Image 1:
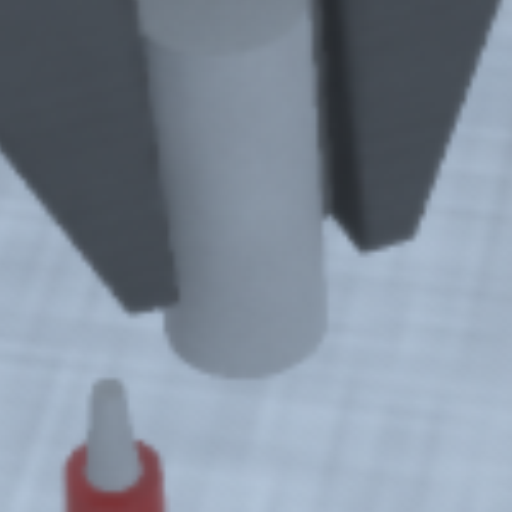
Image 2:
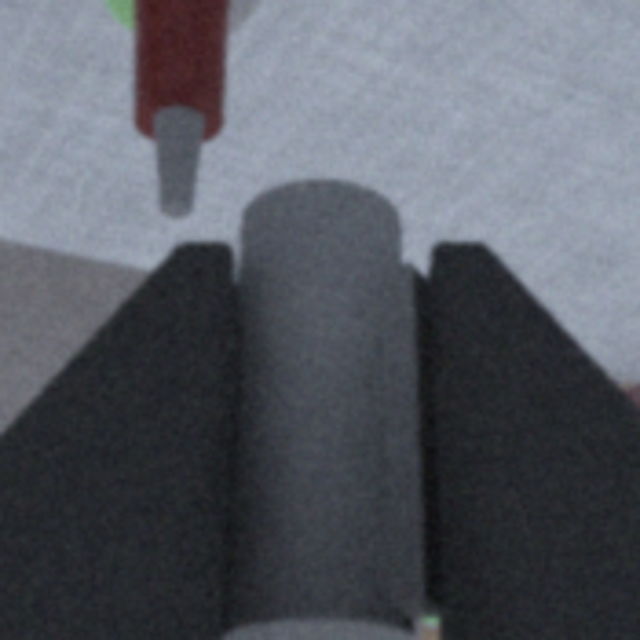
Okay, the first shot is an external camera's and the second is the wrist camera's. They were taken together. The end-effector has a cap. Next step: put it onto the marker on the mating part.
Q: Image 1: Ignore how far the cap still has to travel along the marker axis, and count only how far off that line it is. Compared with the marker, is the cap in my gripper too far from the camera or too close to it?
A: It's too far from the camera.

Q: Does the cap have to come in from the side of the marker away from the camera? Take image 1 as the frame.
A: Yes

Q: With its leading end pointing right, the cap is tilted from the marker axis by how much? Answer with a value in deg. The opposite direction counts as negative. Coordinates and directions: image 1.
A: 2.4

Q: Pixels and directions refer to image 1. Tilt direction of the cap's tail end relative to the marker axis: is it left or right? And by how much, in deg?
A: Left, 2.4°

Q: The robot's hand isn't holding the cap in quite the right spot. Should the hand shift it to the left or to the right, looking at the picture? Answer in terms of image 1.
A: It should shift it to the left.

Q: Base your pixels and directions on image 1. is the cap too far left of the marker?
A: no
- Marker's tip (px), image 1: (108, 389)
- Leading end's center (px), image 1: (246, 322)
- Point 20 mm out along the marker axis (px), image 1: (96, 199)
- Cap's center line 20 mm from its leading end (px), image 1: (231, 133)
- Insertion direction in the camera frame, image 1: [0.03, 0.79, 0.61]
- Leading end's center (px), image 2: (321, 219)
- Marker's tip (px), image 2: (176, 211)
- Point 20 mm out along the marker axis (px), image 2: (171, 439)
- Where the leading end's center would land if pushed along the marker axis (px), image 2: (320, 196)
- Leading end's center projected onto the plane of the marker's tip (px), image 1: (247, 343)

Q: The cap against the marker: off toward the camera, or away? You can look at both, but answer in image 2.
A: toward the camera

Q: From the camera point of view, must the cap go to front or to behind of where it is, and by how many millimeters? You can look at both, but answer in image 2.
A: To behind, 2 mm
